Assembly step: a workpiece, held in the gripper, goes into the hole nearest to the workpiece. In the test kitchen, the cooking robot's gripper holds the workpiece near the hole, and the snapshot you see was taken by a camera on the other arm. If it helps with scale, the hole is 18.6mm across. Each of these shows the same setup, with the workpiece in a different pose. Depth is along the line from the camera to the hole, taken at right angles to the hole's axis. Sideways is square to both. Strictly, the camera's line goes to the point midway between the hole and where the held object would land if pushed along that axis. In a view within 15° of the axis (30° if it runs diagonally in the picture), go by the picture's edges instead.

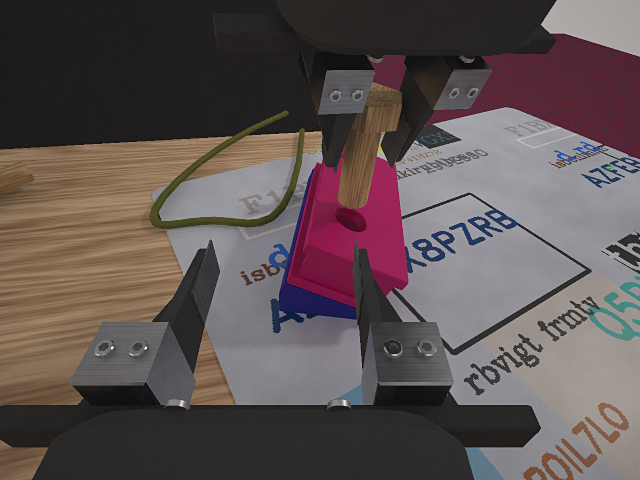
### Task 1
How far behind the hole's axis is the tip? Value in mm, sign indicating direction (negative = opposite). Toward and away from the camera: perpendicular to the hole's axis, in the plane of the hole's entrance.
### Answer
3.0
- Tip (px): (352, 200)
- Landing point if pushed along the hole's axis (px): (345, 211)

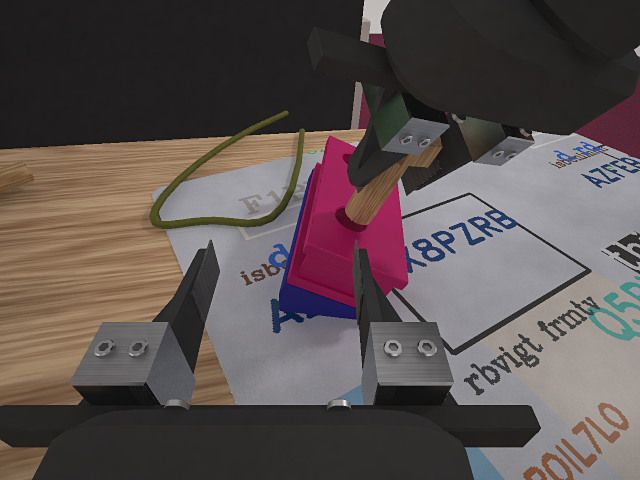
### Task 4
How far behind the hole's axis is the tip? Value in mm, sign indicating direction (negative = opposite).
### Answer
1.9
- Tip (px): (357, 214)
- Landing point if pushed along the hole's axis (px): (355, 219)

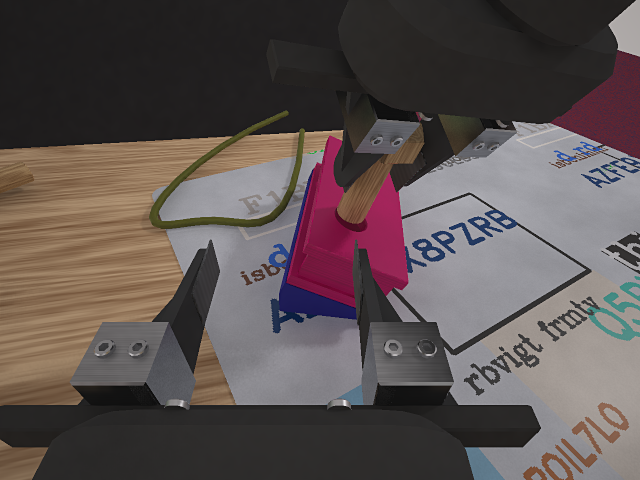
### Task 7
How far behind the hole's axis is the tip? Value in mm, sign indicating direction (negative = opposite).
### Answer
1.5
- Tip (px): (350, 213)
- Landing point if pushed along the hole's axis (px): (349, 215)

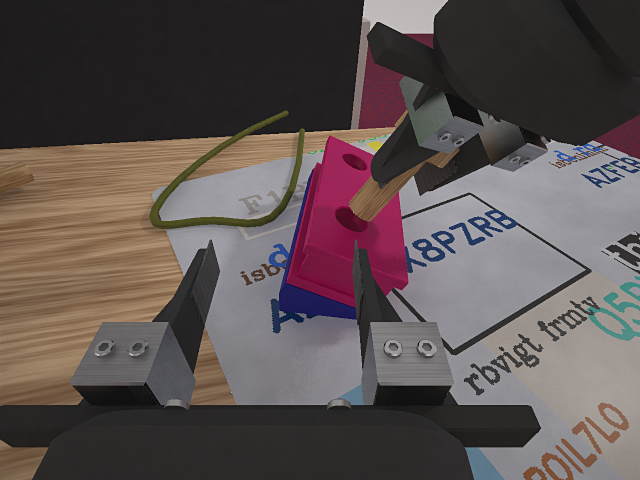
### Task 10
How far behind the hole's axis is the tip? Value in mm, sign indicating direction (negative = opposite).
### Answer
4.1
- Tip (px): (359, 211)
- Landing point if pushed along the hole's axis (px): (356, 217)

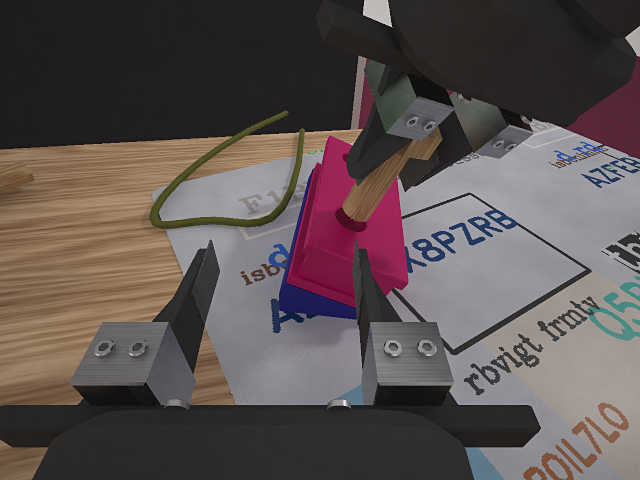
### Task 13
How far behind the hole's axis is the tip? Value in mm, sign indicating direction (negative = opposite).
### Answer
0.0
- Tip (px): (355, 212)
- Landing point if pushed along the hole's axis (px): (351, 218)

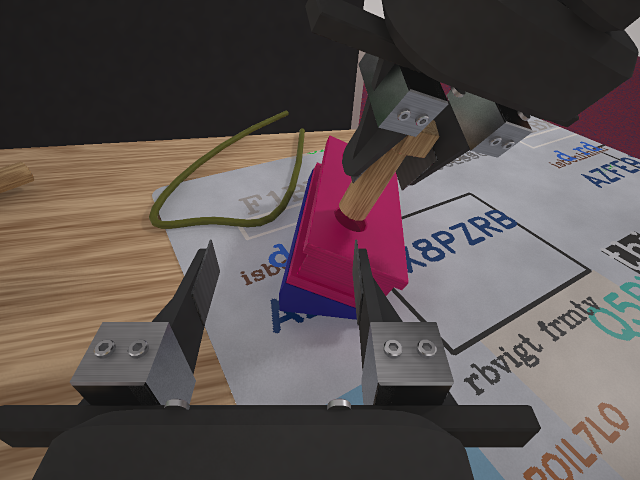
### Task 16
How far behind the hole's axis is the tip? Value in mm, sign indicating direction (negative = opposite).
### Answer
-2.3
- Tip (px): (352, 211)
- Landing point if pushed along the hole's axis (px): (347, 219)

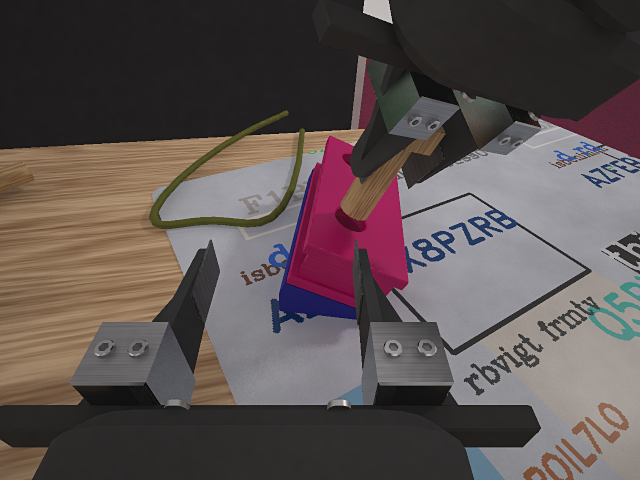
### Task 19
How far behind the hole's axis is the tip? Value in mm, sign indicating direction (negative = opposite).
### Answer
-4.8
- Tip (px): (353, 211)
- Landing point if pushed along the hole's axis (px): (346, 221)

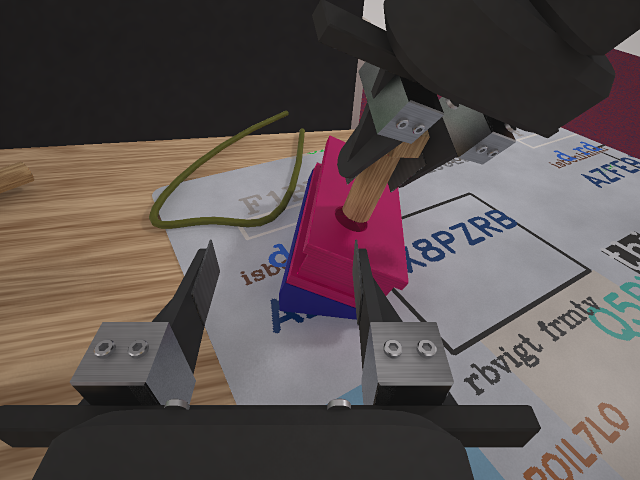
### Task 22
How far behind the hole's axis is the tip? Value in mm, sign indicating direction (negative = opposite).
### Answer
4.8
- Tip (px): (355, 213)
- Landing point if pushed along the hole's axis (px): (354, 215)
